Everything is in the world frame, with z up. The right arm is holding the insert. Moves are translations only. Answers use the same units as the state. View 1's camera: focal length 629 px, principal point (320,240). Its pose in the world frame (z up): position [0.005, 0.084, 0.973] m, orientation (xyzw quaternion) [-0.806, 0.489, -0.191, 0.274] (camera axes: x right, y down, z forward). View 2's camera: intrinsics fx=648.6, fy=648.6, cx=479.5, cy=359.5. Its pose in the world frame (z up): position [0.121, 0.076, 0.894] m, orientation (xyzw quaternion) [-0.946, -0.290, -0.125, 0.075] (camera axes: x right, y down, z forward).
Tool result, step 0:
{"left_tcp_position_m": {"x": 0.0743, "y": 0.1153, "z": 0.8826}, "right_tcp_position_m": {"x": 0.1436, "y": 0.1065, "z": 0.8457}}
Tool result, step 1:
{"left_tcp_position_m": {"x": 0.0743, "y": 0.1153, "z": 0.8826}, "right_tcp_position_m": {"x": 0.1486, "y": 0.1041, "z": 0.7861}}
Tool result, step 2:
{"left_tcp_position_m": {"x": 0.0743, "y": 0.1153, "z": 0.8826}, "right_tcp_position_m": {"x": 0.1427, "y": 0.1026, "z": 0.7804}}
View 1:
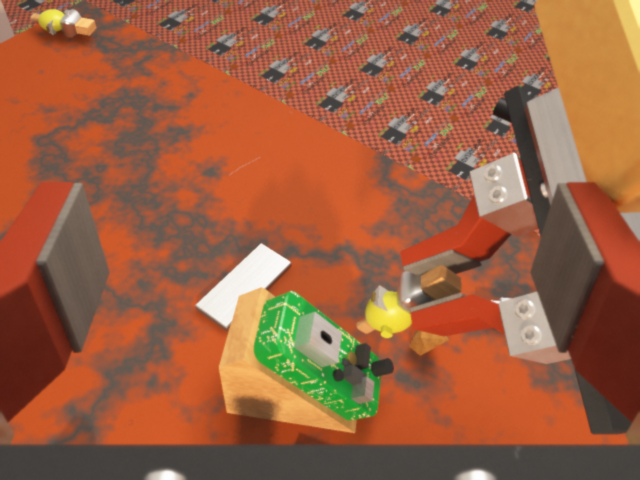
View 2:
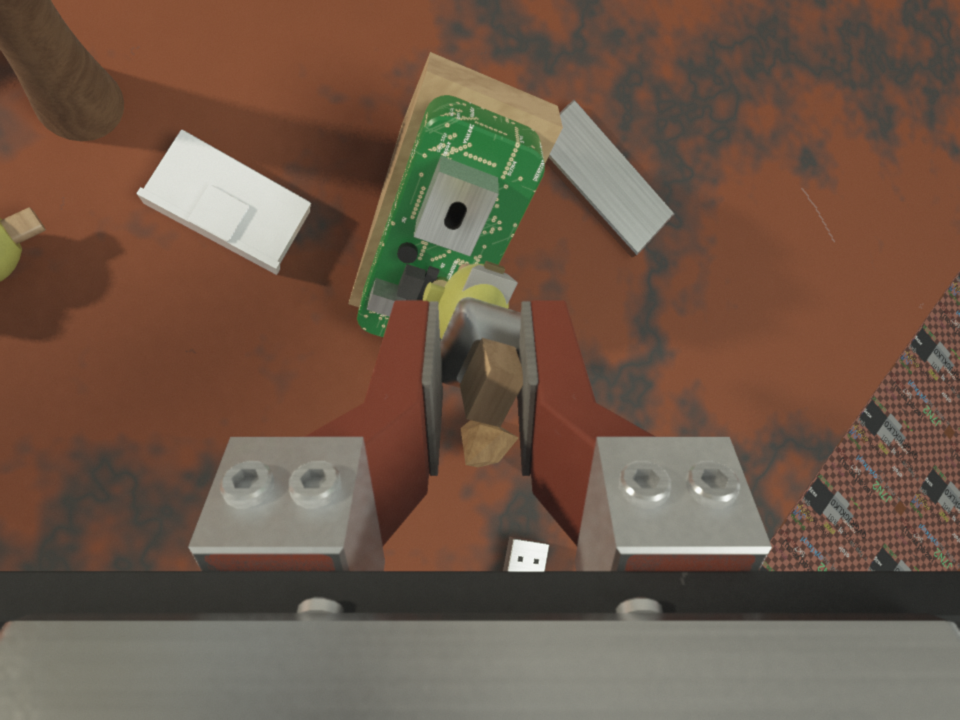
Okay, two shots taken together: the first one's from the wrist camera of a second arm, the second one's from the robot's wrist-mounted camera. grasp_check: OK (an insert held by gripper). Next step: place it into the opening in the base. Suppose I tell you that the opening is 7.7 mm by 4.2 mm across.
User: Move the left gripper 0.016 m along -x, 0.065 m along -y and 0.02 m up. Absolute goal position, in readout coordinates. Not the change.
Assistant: {"x": 0.0583, "y": 0.0503, "z": 0.9026}
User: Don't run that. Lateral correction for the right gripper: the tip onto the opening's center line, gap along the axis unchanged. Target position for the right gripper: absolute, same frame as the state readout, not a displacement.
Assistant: {"x": 0.1366, "y": 0.1056, "z": 0.7856}
